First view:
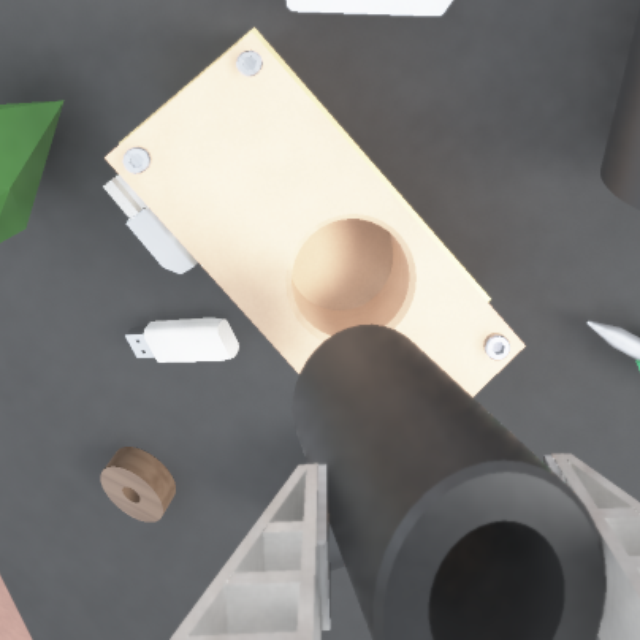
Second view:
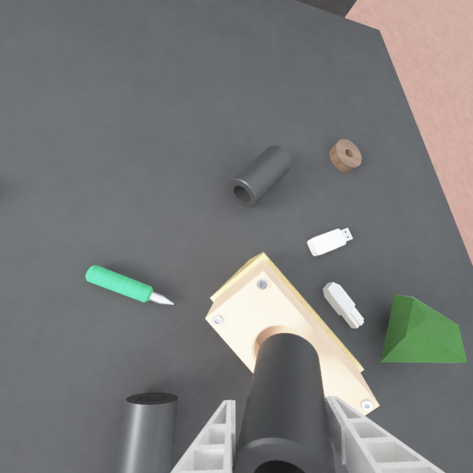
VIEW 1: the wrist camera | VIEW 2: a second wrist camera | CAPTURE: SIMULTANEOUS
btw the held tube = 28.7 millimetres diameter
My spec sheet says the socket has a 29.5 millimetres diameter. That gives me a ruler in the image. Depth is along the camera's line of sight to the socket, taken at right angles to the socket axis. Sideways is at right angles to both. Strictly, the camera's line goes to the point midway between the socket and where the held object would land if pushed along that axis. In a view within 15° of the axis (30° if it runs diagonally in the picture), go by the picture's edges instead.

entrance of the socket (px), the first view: [351, 280]
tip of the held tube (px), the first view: [365, 400]
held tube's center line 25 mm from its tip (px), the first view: [409, 466]
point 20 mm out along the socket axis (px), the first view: [365, 308]
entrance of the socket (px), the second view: [278, 350]
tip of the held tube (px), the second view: [287, 361]
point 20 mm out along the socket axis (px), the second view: [280, 370]
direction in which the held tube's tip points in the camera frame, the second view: [0.21, -0.17, 0.96]
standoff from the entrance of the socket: 32.8 mm
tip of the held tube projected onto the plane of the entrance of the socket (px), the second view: [282, 329]
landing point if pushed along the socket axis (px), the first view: [343, 334]
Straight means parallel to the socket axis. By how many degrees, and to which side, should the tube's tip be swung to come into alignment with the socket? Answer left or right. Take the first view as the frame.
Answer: 7 degrees, right
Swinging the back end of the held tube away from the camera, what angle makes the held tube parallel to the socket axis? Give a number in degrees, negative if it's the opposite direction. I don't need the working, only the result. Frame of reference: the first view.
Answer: 1
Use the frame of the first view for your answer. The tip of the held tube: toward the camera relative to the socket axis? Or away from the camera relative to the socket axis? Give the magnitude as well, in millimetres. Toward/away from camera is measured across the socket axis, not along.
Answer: 11.5 mm away
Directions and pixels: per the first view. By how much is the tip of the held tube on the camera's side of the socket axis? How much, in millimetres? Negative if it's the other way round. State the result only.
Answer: -11.5
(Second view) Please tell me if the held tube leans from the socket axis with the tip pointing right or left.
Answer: right
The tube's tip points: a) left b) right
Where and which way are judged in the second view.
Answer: b
